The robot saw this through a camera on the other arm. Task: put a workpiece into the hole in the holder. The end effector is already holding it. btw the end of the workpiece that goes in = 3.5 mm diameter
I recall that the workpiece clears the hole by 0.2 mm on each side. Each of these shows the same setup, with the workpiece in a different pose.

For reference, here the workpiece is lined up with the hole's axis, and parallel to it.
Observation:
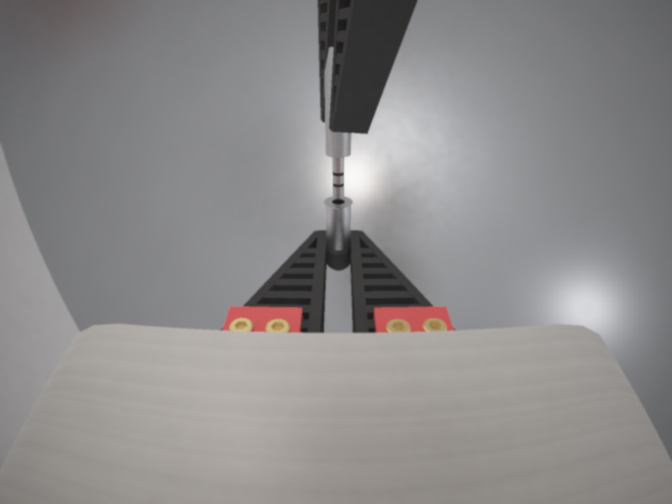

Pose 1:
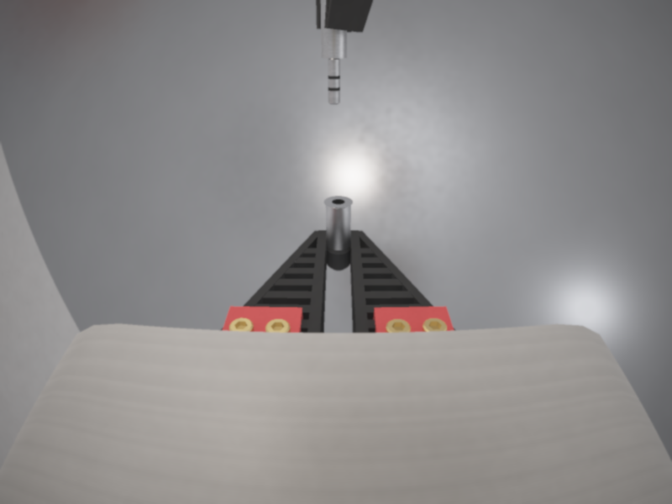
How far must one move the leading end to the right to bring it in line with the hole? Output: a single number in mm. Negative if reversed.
1.2
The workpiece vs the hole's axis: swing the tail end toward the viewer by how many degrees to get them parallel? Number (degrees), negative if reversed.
0
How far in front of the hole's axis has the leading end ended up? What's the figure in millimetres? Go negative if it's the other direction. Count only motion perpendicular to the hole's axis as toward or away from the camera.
-8.0
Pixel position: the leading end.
[334, 104]
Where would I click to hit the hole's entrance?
[338, 201]

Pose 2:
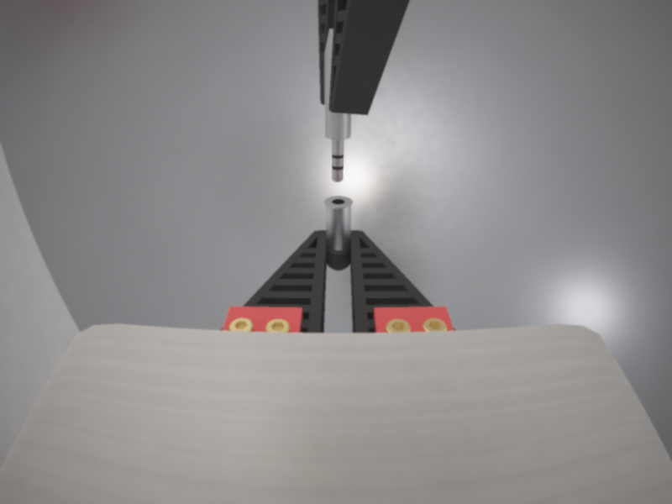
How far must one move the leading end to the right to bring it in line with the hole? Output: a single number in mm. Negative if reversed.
0.2
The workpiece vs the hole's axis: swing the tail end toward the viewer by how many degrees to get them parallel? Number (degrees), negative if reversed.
-1
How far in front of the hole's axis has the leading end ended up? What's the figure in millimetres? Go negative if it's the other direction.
-1.1
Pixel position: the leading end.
[337, 180]
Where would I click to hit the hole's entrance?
[338, 201]

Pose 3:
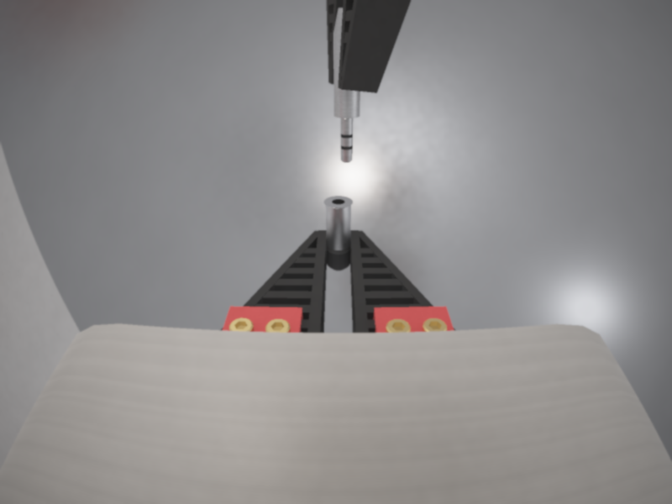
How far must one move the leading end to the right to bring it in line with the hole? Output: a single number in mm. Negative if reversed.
-2.4
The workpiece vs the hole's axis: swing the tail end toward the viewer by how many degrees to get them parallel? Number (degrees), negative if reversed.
0
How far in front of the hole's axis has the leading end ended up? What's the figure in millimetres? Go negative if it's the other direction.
-2.0
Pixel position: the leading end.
[346, 161]
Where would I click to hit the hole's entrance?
[338, 201]

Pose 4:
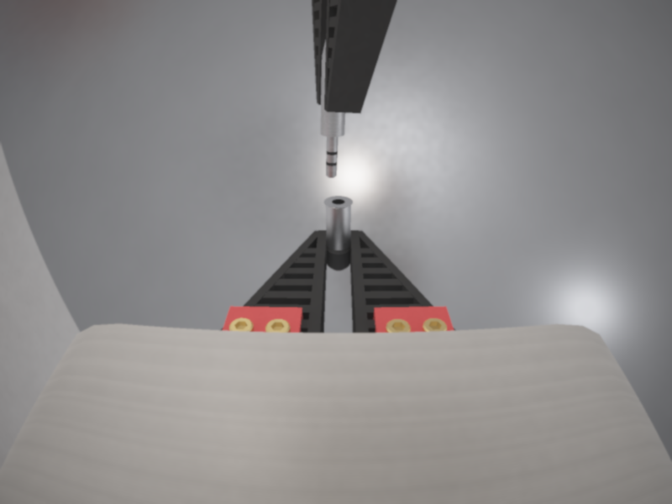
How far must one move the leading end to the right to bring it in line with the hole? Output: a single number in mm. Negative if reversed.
2.2
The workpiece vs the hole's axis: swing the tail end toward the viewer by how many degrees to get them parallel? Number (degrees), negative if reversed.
1
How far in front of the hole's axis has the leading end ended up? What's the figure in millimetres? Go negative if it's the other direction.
-7.5
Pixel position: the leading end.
[331, 176]
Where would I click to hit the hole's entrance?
[338, 201]

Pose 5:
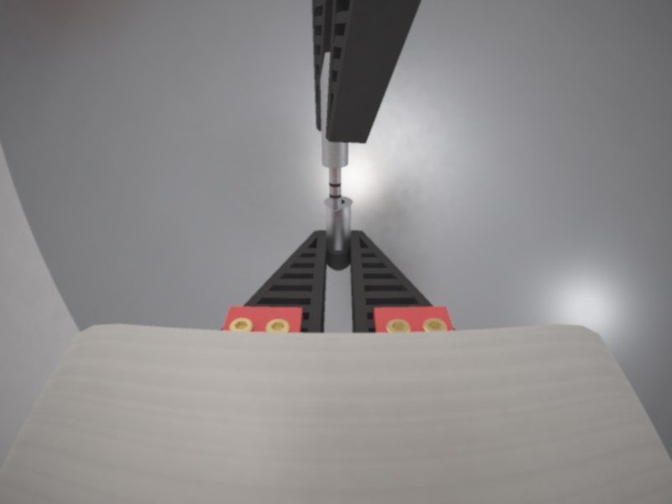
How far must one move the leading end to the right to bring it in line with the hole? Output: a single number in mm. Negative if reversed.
0.9
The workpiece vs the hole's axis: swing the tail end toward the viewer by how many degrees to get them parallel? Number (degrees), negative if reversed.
0
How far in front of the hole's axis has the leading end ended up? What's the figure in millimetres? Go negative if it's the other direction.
5.4
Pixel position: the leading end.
[335, 209]
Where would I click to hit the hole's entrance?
[338, 201]

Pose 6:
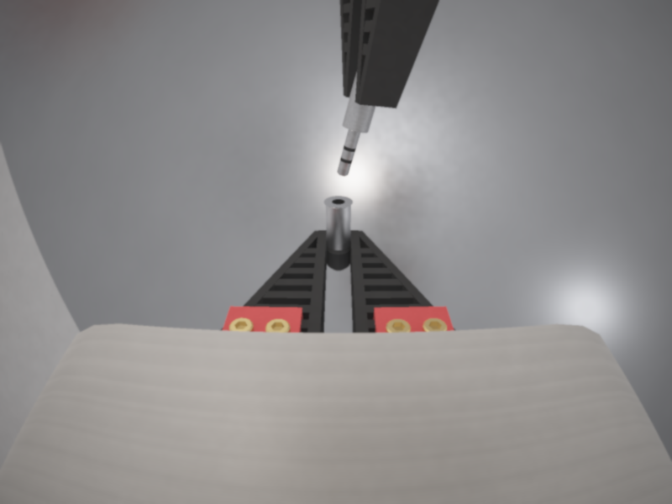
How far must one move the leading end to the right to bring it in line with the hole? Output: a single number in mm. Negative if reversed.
-1.1
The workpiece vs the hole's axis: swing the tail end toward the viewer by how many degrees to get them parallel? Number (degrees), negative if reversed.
0
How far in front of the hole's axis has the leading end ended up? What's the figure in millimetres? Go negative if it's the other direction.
4.2
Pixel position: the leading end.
[342, 174]
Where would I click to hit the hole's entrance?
[338, 201]

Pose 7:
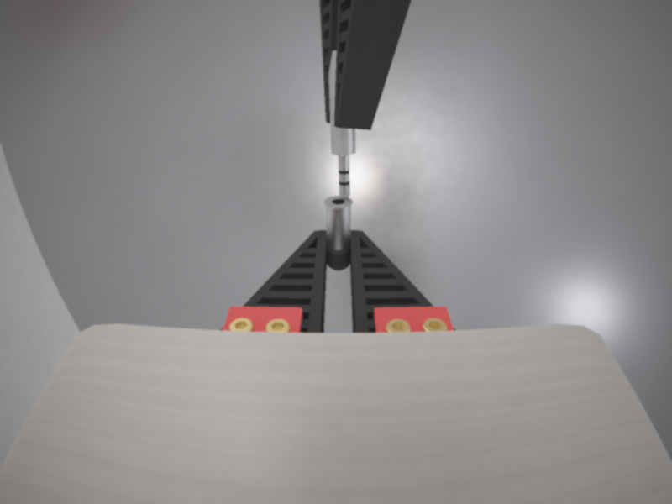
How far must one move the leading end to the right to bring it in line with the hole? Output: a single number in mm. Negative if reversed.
-1.9
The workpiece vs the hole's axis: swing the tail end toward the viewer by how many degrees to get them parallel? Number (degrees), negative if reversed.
7
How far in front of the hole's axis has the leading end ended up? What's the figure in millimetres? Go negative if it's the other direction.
-3.1
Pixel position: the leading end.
[344, 196]
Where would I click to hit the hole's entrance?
[338, 201]
